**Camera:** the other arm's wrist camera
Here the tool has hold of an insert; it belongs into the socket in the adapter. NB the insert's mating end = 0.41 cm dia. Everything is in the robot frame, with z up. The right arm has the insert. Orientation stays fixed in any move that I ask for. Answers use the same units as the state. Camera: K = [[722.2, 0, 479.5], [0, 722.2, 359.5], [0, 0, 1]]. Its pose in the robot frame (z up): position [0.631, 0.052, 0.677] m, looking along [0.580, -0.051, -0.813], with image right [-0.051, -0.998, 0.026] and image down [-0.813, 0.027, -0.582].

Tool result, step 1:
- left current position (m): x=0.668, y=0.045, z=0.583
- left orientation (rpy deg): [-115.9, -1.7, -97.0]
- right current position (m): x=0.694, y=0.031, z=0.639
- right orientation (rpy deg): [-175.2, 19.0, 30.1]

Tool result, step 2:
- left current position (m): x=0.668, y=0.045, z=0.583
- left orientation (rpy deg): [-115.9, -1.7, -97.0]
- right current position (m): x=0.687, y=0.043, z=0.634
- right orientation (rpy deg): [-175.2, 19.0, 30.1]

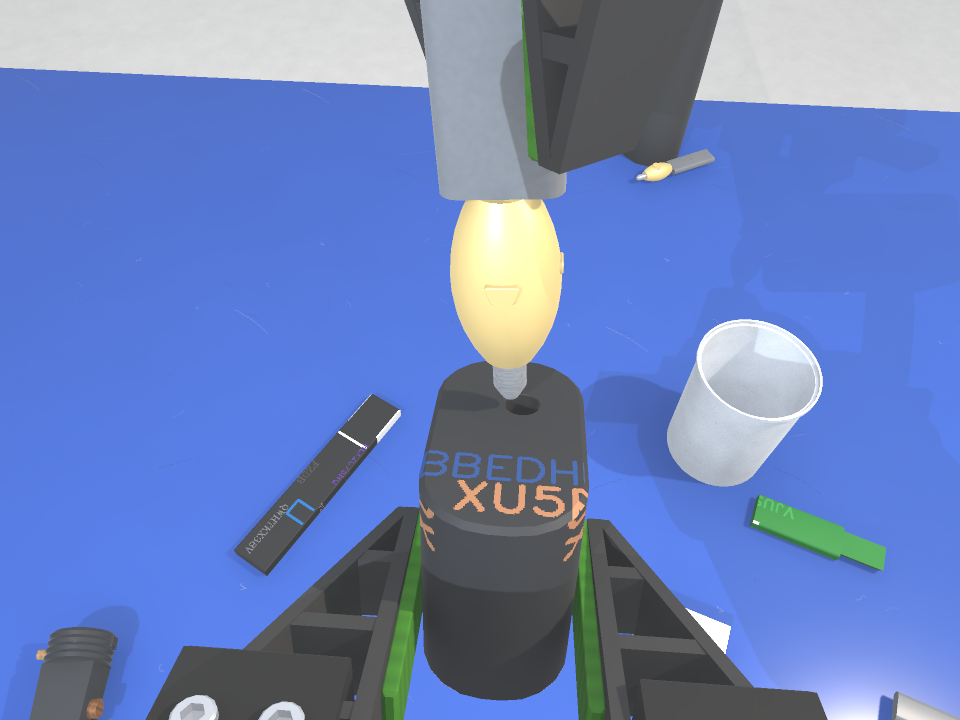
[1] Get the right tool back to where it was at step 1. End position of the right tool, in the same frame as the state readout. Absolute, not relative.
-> x=0.694, y=0.031, z=0.639

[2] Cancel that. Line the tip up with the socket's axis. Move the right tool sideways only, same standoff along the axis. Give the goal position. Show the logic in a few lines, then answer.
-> Now at x=0.687, y=0.043, z=0.634
Move by x=0.000, y=-0.002, z=0.000
x: 0.687 + 0.000 = 0.687
y: 0.043 - 0.002 = 0.041
z: 0.634 + 0.000 = 0.634
Answer: x=0.687, y=0.041, z=0.634

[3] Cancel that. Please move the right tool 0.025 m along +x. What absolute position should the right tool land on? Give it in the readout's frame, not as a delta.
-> x=0.712, y=0.043, z=0.634
